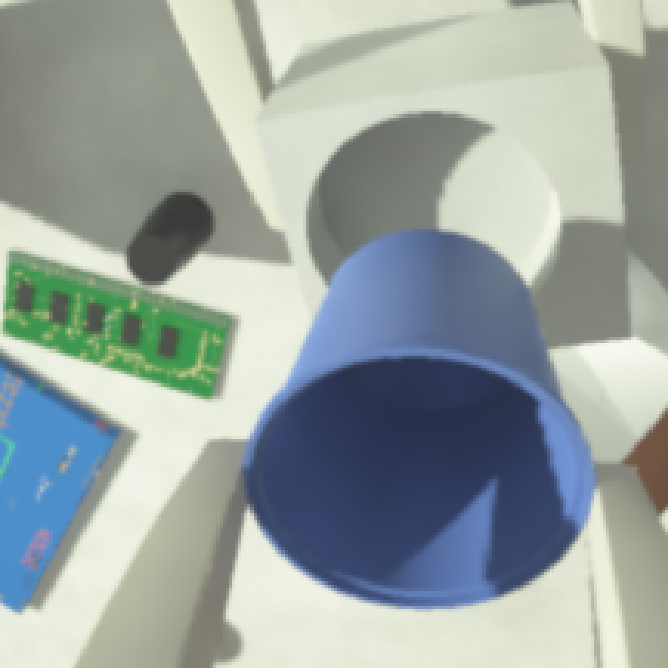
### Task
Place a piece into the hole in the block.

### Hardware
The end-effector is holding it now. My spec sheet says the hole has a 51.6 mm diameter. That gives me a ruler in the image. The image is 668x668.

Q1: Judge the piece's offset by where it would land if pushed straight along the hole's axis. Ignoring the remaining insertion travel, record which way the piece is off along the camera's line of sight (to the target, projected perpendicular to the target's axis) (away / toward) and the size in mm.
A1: Away, 8.8 mm
